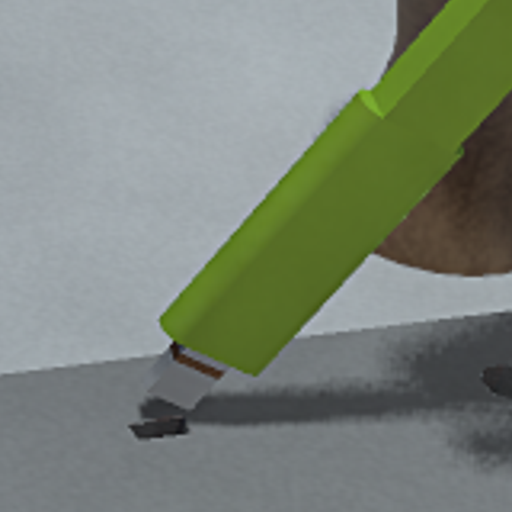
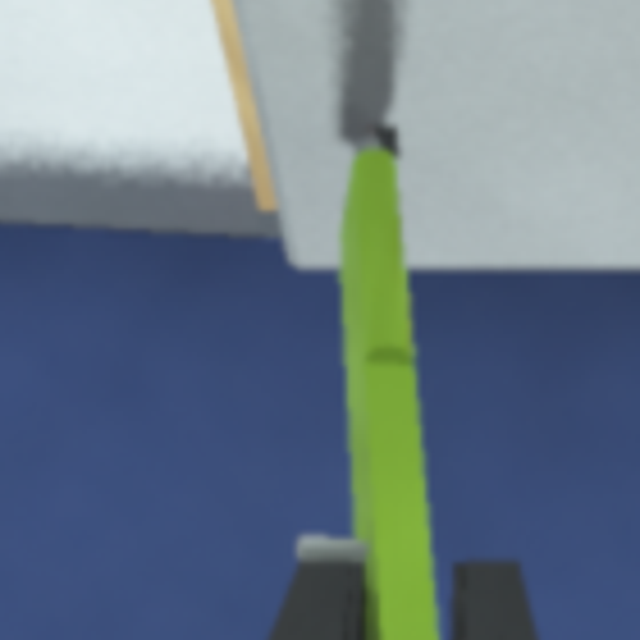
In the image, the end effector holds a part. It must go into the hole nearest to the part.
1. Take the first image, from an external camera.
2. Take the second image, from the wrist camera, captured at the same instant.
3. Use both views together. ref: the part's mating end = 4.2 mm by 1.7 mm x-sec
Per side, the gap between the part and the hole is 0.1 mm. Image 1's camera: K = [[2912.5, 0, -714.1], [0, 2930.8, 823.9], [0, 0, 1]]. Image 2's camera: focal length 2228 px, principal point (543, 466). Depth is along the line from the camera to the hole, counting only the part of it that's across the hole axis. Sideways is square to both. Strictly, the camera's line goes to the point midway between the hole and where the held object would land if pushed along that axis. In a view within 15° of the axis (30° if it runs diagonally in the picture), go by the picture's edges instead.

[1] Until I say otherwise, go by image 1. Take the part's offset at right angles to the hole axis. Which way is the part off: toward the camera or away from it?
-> Away from the camera, 1.5 mm.
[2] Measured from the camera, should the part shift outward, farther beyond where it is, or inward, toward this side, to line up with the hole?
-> Inward
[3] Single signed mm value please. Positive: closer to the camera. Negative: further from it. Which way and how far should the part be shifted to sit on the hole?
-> 1.5
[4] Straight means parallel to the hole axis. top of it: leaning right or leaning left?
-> right
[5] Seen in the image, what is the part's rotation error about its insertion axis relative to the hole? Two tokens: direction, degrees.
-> clockwise 12
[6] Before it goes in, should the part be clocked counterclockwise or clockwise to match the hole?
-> counterclockwise
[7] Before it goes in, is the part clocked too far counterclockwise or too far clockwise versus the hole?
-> clockwise
